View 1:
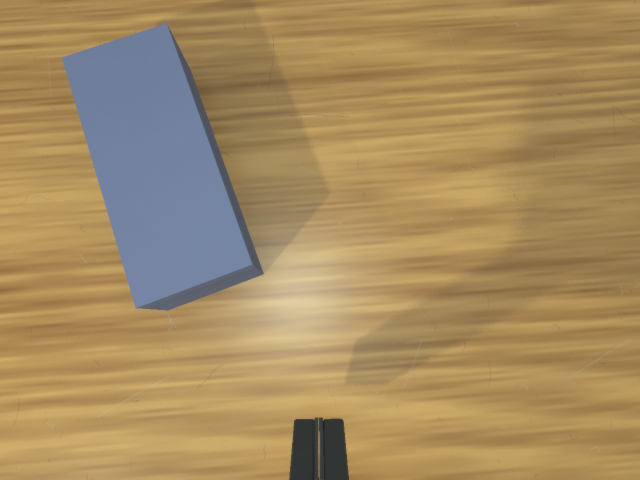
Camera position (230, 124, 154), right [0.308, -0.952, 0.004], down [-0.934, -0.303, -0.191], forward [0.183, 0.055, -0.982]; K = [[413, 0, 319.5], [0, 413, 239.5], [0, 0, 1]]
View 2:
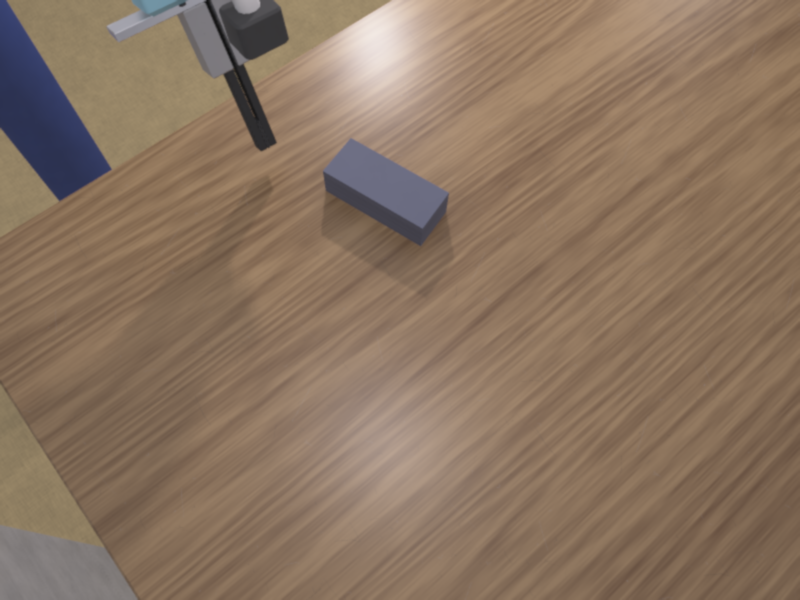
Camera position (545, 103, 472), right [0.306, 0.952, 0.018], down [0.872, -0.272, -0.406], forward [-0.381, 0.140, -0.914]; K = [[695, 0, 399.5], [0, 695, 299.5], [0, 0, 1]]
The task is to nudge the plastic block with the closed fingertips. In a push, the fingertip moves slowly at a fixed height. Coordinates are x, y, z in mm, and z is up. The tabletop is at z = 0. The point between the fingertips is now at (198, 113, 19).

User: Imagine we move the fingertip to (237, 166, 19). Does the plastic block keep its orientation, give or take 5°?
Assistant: Yes

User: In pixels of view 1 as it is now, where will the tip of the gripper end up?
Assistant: (201, 261)
